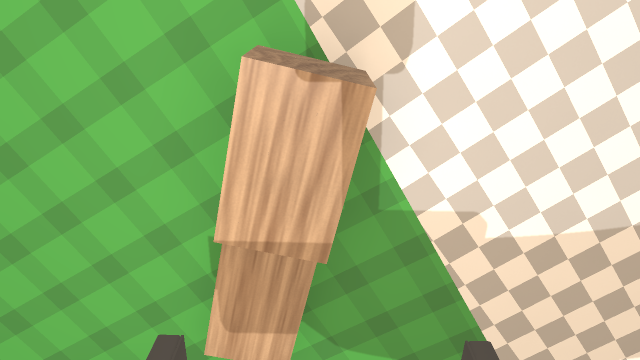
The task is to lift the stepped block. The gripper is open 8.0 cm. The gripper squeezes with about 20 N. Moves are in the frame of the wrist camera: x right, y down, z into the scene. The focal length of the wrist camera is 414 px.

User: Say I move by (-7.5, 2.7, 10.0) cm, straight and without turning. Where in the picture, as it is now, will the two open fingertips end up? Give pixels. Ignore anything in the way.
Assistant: (106, 327) and (257, 330)

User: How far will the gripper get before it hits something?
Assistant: About 10.2 cm

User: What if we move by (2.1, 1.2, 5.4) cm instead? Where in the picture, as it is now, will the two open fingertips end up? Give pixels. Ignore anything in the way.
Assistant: (277, 329) and (465, 332)
